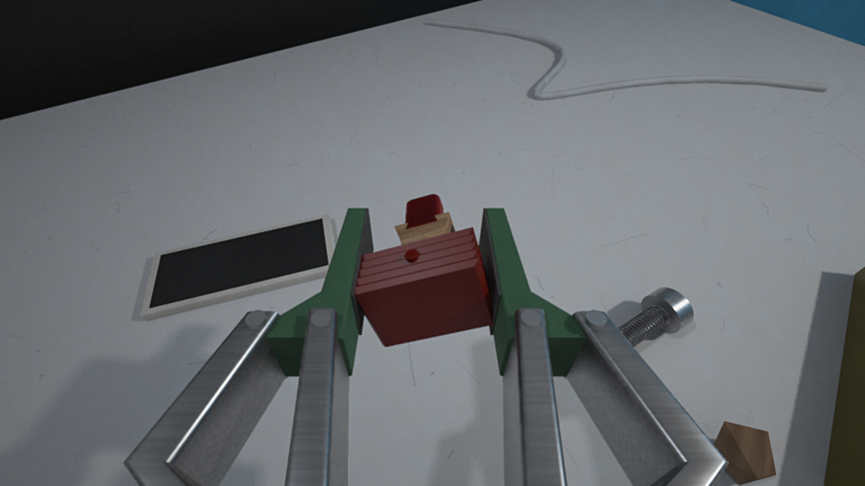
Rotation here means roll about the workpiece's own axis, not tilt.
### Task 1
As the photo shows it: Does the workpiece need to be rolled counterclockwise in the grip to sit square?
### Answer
no
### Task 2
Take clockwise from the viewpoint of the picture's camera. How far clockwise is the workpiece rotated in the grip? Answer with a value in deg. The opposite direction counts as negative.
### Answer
-17
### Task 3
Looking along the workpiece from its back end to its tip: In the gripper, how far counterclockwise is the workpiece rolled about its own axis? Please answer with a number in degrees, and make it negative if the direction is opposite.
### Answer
17
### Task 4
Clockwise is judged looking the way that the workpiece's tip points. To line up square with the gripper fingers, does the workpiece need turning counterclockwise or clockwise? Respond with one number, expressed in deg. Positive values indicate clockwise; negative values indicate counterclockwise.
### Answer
17
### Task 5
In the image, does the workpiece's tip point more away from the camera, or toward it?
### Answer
away
